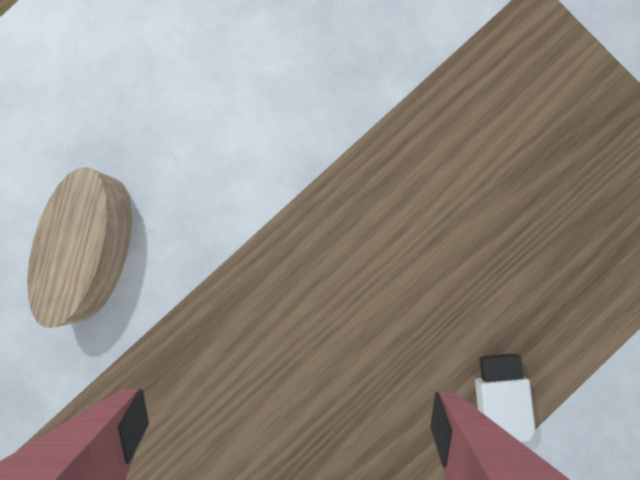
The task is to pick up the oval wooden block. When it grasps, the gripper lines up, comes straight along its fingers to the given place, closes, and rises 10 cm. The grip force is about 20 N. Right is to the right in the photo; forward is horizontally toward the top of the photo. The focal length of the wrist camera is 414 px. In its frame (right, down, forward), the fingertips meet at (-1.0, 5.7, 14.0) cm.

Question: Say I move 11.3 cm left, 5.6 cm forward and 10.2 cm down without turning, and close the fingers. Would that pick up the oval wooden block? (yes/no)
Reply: yes

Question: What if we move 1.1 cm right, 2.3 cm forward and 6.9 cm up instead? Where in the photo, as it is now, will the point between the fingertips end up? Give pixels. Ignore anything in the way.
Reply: (320, 412)

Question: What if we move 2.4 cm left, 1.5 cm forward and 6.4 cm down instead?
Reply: (250, 330)

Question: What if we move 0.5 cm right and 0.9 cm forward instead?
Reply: (304, 379)

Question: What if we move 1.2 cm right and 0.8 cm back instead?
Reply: (325, 432)

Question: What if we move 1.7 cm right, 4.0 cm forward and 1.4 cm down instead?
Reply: (337, 286)

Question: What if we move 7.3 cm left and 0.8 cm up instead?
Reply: (59, 416)

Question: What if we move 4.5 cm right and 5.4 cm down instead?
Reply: (394, 367)

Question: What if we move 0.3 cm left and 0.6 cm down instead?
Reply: (281, 401)
